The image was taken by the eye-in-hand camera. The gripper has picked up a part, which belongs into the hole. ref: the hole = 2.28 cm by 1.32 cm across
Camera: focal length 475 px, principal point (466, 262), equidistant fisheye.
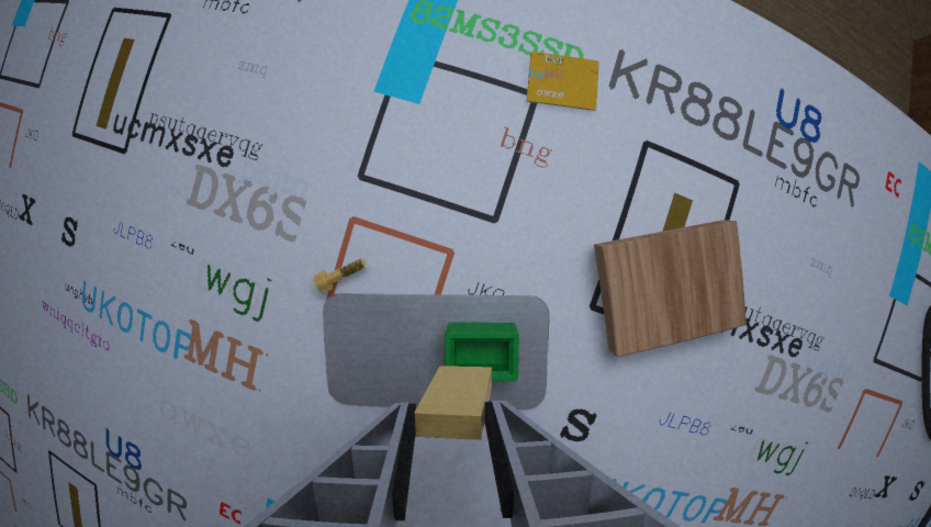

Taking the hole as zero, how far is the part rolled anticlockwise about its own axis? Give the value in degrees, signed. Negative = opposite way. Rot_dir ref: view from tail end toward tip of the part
+0.9
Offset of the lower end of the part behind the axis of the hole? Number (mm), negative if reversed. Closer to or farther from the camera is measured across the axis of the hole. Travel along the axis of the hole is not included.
-9
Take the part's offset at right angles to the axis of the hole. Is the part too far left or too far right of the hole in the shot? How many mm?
Left, 5 mm
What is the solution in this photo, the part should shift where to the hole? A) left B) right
B
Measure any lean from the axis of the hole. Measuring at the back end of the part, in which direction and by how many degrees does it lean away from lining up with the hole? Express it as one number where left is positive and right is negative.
+4.8°
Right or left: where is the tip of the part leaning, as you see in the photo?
right
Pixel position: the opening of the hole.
(481, 357)
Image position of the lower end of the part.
(465, 376)
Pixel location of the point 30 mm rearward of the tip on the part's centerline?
(451, 415)
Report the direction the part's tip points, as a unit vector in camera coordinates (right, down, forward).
[0.12, -0.11, 0.99]
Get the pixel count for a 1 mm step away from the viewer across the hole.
2.3
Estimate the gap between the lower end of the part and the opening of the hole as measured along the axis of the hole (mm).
50 mm
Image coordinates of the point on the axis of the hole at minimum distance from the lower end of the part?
(481, 404)
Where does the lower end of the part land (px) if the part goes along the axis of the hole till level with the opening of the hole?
(470, 336)
